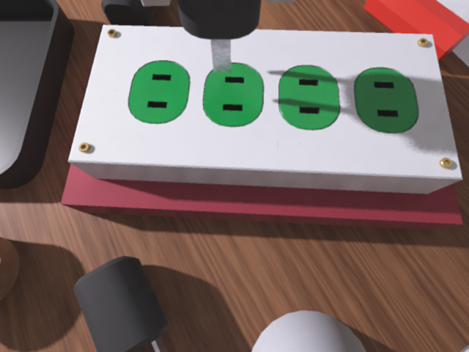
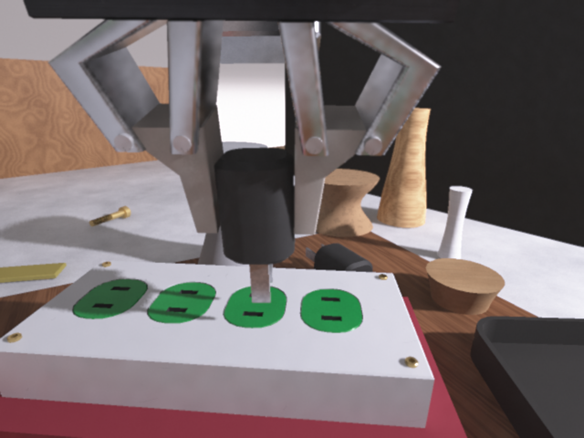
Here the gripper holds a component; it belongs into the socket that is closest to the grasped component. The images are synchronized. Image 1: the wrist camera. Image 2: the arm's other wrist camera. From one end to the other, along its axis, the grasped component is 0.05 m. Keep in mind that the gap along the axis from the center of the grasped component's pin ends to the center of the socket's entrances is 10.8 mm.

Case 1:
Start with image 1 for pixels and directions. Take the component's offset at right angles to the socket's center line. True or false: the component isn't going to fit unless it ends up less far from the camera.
True
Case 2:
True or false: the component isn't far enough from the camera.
False
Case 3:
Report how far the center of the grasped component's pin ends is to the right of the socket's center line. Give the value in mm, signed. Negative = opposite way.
-3.3
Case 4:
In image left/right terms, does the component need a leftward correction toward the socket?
No
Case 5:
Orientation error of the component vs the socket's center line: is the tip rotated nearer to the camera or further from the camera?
Nearer
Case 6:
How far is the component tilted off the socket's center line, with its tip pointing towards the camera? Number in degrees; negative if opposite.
+3
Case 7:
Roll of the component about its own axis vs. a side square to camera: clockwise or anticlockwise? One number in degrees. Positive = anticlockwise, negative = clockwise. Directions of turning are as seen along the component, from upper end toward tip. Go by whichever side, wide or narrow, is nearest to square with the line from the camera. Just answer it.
-2
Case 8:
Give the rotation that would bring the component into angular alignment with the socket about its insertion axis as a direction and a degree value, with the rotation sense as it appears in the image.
clockwise 4 deg
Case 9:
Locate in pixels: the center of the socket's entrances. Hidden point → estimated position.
[233, 93]
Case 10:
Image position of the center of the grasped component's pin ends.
[222, 57]
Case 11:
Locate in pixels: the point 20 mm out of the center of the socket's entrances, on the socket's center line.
[232, 56]
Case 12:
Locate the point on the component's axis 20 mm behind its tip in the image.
[220, 6]
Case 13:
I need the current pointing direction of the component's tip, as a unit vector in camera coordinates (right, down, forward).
[-0.01, 0.36, 0.93]
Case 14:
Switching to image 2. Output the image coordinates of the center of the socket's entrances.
[256, 304]
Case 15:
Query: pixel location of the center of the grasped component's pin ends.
[263, 291]
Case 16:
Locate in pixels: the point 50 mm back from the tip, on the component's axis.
[254, 154]
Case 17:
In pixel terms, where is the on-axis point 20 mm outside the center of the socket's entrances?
[254, 258]
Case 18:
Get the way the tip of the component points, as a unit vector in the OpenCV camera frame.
[0.02, 0.92, 0.39]
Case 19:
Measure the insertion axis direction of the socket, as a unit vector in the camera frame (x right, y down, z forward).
[-0.01, 0.94, 0.35]
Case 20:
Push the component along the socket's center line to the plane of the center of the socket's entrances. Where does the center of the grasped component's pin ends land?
[263, 316]
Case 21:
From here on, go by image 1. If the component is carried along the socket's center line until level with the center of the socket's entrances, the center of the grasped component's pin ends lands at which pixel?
[224, 76]
